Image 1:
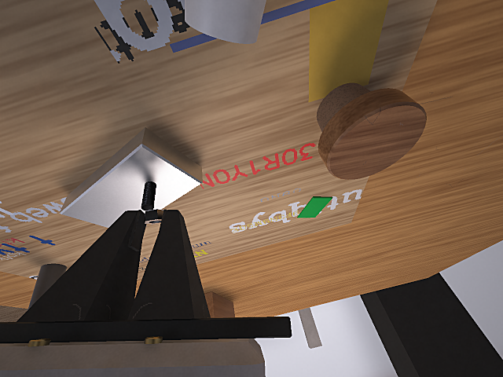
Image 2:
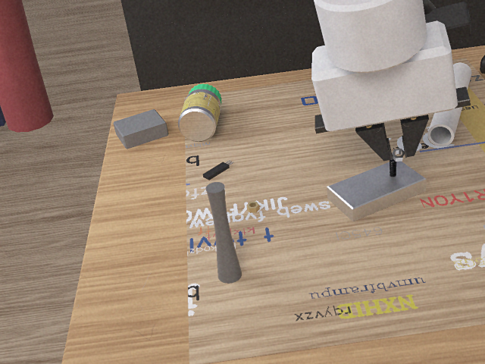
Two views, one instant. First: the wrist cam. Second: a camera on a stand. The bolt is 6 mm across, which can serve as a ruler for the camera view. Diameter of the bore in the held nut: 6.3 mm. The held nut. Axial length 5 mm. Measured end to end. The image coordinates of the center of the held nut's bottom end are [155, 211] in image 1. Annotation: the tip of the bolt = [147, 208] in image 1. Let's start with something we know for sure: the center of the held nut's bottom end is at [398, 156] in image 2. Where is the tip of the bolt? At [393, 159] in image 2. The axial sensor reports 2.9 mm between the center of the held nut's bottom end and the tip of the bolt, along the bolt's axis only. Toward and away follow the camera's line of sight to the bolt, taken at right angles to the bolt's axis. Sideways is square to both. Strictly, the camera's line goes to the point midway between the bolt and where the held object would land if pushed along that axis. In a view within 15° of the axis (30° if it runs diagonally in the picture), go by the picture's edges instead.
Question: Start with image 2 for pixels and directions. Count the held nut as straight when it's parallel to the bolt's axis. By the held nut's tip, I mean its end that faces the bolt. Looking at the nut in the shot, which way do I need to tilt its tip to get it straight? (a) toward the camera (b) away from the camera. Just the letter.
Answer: a
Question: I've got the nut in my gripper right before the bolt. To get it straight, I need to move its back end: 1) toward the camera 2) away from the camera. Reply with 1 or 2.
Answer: 2
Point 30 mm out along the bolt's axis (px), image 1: [138, 267]
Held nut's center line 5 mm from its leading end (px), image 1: [156, 221]
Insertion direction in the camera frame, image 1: [-0.19, -0.77, 0.61]
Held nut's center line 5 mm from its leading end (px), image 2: [398, 153]
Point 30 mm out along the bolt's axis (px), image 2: [393, 129]
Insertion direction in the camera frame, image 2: [0.11, 0.82, 0.56]
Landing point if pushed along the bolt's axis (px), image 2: [398, 159]
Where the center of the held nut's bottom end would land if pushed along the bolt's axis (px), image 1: [156, 206]
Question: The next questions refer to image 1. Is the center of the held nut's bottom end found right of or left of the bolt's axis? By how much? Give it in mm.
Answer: Right, 4.0 mm
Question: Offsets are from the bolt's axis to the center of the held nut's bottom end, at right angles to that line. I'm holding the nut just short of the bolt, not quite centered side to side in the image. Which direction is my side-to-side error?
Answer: Rightward.
